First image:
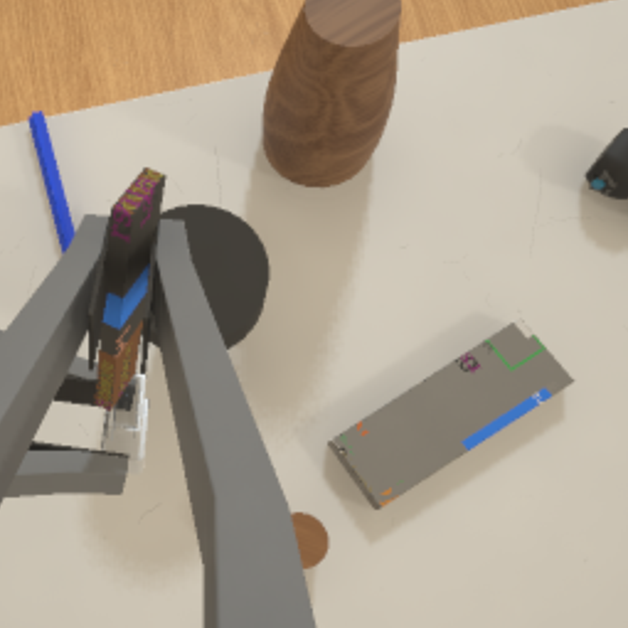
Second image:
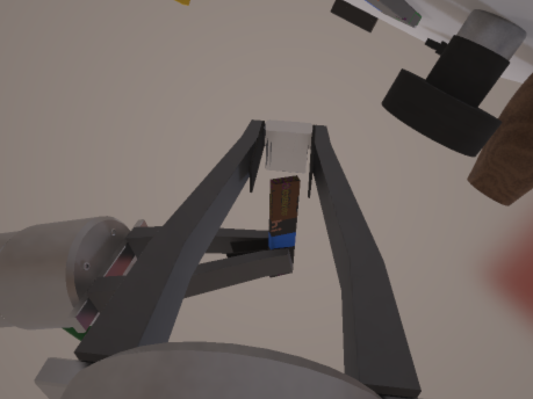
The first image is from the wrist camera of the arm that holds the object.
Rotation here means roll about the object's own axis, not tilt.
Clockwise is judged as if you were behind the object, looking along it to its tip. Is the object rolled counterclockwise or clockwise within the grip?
Clockwise
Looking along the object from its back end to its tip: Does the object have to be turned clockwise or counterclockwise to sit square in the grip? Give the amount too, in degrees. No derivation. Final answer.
23 degrees counterclockwise
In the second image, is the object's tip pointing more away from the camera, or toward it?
Toward
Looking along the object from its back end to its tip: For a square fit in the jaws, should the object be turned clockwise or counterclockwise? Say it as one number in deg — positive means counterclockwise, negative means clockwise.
23
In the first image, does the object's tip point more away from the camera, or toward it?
Away
